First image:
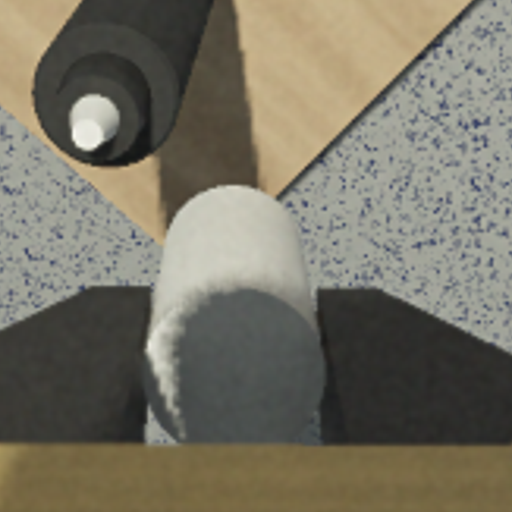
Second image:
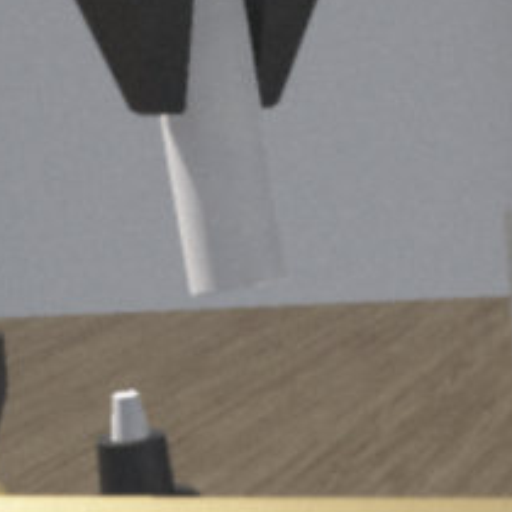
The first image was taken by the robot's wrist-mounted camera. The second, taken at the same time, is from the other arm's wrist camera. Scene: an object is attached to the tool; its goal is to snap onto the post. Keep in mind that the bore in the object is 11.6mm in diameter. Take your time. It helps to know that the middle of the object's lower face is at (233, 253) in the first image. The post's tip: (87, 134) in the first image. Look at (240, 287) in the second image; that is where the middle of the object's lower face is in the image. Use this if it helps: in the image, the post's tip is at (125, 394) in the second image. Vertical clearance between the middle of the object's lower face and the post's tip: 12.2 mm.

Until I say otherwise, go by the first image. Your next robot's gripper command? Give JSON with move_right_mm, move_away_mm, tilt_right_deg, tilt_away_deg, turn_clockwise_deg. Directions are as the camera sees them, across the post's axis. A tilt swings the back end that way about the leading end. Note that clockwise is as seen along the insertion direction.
{"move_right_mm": -18.1, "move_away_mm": -3.4, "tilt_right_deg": -1, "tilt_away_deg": 8, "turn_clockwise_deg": 0}
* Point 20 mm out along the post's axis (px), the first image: (57, 193)
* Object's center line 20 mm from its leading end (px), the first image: (233, 305)
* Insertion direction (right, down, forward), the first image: [0.04, -0.40, 0.91]
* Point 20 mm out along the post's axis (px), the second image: (106, 251)
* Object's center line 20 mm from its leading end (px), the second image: (216, 146)
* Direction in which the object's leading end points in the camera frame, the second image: [0.16, 0.98, 0.08]
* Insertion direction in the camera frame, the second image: [0.10, 0.97, 0.20]
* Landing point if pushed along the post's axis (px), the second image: (250, 372)
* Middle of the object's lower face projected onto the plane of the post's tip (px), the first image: (239, 213)
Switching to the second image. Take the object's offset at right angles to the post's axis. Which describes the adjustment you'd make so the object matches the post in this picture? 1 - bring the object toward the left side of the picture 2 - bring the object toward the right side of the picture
1
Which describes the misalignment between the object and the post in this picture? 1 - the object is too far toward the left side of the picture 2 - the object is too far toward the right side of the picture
2
